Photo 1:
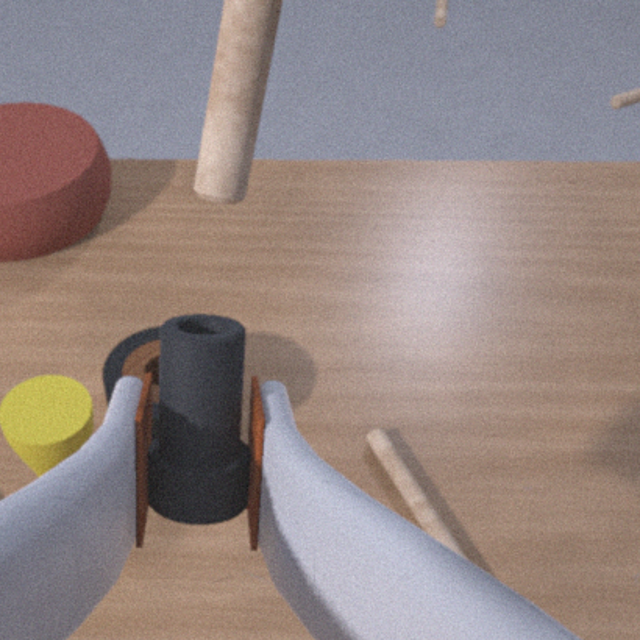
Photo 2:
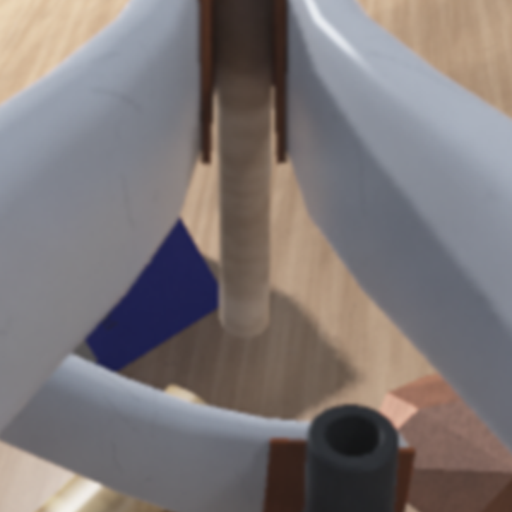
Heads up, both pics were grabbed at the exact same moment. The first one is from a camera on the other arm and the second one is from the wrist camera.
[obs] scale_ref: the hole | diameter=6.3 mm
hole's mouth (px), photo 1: (203, 325)
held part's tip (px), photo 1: (218, 199)
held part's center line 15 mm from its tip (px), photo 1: (248, 31)
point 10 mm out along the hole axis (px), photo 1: (205, 241)
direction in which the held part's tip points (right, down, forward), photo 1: [-0.17, 0.88, 0.43]
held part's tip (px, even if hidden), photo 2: (244, 322)
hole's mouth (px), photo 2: (352, 434)
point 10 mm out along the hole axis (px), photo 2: (356, 366)
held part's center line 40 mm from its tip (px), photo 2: (243, 12)
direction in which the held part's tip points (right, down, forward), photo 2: [0.00, 0.79, 0.61]
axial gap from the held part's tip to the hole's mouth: 16.8 mm
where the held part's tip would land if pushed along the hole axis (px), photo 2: (245, 439)
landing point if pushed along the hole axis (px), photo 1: (213, 360)
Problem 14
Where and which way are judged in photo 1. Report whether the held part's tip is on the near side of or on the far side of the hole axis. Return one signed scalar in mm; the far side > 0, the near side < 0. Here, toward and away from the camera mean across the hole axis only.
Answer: -12.0
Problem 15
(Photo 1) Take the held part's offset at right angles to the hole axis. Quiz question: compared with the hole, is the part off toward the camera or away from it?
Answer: Toward it
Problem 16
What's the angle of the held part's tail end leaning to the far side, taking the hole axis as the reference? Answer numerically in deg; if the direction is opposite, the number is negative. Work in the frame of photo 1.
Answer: 0
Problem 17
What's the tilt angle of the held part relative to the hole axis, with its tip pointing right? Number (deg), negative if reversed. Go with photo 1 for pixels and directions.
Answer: -8
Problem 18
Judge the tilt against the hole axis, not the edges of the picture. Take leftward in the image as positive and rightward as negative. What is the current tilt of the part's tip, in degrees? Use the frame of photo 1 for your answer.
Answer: 8°
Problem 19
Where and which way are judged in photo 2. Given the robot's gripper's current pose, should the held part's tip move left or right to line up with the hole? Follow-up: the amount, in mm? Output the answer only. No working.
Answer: right, 12.0 mm
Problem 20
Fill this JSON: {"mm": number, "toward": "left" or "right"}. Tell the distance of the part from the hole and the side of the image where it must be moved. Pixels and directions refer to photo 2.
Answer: {"mm": 12.0, "toward": "right"}
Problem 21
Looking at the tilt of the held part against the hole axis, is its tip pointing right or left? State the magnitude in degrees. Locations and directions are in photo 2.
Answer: 0°
